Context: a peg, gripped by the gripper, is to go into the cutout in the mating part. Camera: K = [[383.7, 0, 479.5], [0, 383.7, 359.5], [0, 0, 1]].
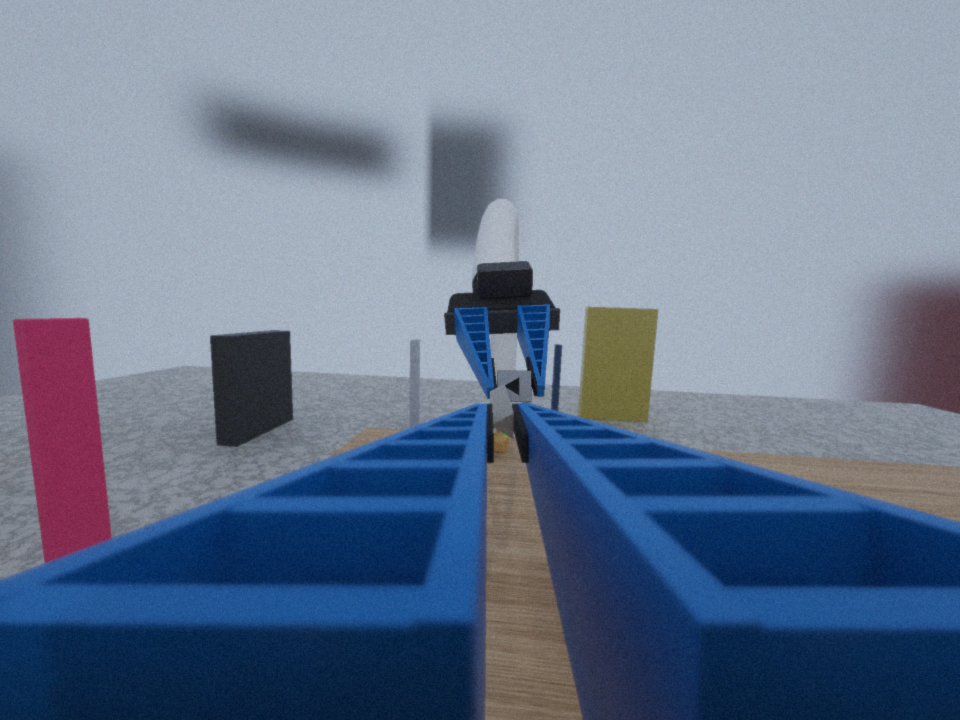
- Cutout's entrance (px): (514, 386)
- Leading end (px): (499, 391)
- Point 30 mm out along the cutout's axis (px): (514, 386)
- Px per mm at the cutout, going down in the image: 1.8
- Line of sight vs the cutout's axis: 0°
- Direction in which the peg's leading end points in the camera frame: [0.02, -0.07, 1.00]
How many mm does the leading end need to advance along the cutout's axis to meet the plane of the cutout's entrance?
Hard to tell when looking along the axis: about 0 to 20 mm. A look from the side would settle it.
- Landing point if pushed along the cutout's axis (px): (499, 391)
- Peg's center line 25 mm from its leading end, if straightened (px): (497, 392)
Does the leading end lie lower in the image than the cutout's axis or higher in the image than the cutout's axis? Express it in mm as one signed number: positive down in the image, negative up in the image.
3
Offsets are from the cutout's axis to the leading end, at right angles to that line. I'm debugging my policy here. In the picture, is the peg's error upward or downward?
Downward
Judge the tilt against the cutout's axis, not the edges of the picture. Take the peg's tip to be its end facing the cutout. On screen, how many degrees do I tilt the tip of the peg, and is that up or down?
8°, down
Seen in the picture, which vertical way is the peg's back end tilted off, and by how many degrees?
Down, 8°
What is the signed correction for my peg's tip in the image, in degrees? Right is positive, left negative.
4°
